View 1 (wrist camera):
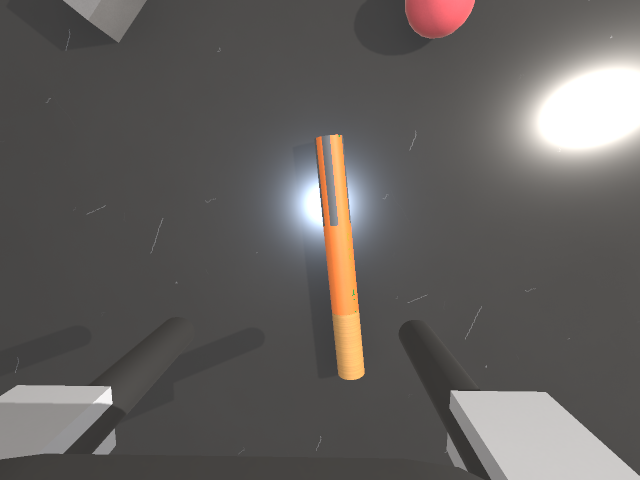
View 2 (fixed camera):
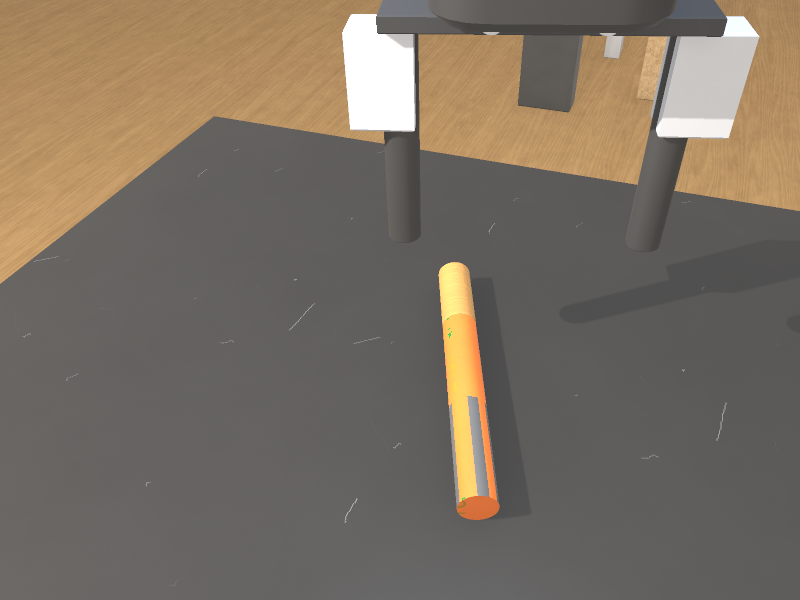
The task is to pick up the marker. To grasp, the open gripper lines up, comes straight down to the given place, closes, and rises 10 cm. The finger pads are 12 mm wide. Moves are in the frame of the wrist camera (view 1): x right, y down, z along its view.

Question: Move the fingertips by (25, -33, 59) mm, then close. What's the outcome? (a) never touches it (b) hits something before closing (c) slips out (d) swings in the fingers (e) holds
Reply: e

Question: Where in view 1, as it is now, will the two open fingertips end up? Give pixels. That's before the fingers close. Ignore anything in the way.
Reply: (276, 246) and (417, 247)

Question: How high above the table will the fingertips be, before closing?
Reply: 7 mm
